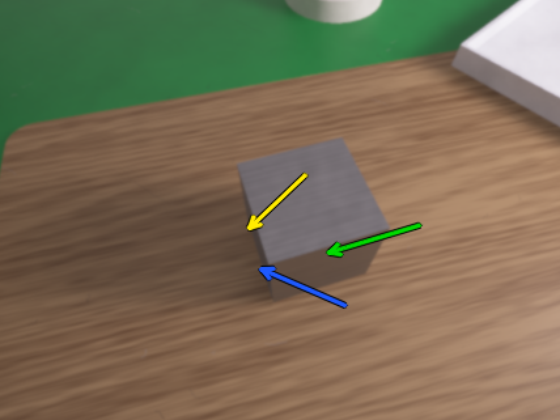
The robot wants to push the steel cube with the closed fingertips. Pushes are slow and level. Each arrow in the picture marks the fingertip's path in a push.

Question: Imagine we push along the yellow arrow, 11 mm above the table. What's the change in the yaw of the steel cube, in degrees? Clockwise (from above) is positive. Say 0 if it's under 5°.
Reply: -22
